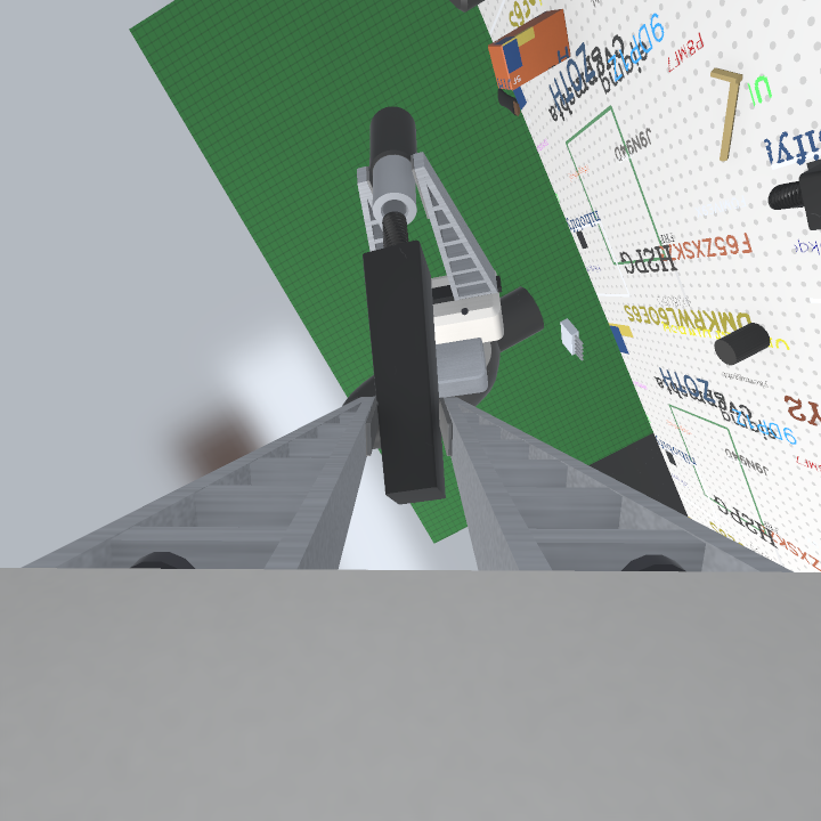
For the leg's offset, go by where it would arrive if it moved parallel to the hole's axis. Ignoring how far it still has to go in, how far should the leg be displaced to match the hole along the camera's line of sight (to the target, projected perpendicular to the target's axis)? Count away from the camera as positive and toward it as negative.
+21 mm
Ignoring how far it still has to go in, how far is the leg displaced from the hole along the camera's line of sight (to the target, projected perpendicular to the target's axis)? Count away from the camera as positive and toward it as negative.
-21 mm
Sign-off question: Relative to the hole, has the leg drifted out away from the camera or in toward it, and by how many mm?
In toward the camera, 21 mm
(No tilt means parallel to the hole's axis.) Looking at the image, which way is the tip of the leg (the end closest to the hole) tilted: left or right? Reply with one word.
left
